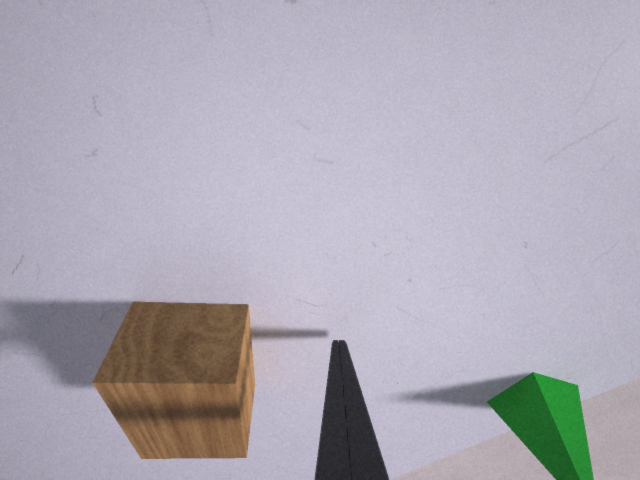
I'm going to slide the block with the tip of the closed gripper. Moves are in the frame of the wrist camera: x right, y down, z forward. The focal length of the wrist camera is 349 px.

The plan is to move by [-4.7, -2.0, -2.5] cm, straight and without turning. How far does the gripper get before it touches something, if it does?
About 3.2 cm

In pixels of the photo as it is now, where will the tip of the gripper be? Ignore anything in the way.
[188, 302]

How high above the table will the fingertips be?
1.0 cm

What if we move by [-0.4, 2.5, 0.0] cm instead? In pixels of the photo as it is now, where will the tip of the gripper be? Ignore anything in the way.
[327, 408]
